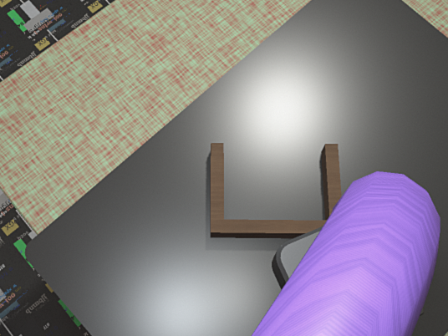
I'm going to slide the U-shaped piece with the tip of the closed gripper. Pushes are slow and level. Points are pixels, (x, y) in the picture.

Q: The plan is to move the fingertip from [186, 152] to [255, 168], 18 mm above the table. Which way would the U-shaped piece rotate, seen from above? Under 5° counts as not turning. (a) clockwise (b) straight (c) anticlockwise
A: a
